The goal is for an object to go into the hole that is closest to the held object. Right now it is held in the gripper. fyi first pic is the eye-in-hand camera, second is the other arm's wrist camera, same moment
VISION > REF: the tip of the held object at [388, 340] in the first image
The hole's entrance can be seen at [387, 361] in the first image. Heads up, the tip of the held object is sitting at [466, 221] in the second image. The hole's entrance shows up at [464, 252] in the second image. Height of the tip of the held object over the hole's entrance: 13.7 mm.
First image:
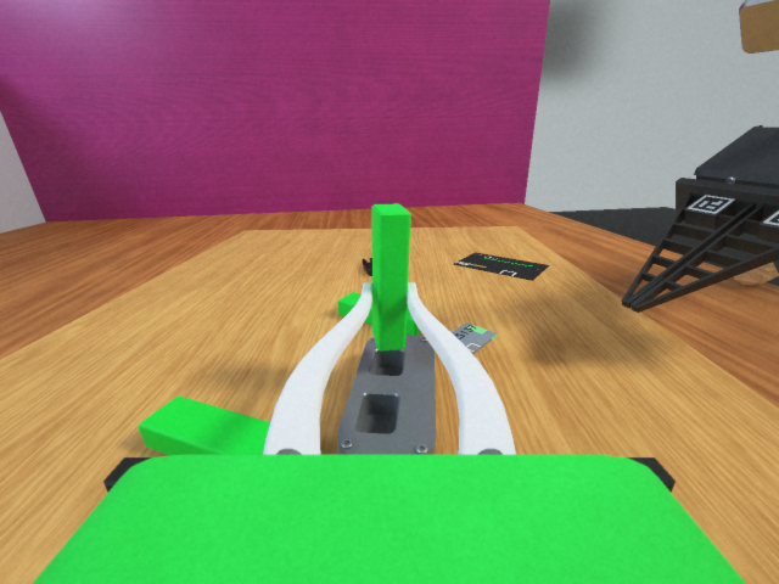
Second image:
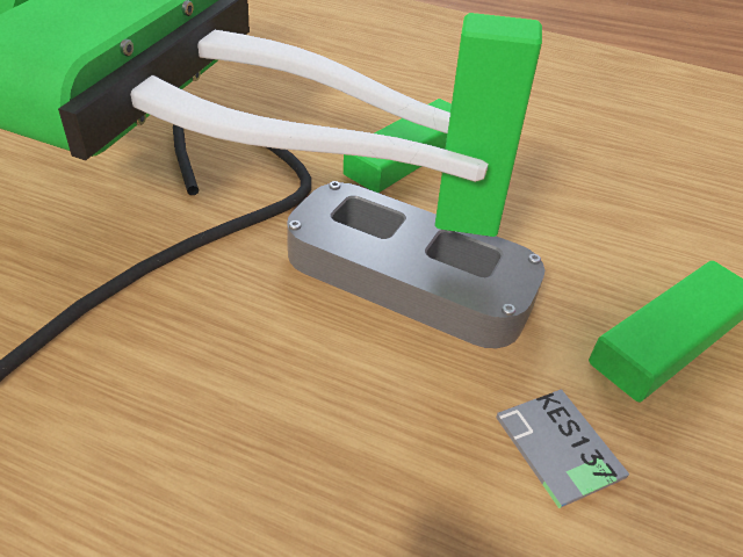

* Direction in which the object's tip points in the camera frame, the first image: [-0.02, 0.91, 0.41]
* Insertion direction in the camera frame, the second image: [-0.07, 0.73, 0.68]
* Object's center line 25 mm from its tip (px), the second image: [478, 159]
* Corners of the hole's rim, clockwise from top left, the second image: [442, 228], [503, 251], [488, 278], [423, 253]
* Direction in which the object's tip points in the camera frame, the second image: [-0.04, 0.71, 0.71]
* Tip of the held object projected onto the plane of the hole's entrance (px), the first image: [388, 362]

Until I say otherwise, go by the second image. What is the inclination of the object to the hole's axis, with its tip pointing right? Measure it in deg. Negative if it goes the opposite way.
1
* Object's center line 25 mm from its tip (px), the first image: [388, 296]
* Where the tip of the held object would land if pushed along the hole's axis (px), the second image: [460, 252]
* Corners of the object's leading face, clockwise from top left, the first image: [373, 331], [395, 329], [403, 349], [379, 351]

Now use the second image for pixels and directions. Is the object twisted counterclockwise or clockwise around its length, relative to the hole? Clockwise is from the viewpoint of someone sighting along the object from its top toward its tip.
Counterclockwise

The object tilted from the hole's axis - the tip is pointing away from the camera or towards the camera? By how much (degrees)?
2° away

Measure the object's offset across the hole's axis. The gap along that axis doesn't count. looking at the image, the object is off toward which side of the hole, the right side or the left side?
the left side

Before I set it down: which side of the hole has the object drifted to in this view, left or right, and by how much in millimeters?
Left, 1.4 millimeters
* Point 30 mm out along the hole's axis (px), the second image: [480, 181]

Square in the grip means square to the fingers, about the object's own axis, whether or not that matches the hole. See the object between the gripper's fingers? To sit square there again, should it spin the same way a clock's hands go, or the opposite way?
It should spin the same way as a clock's hands, by 11°.

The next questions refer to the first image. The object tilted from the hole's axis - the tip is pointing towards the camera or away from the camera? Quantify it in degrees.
1° away
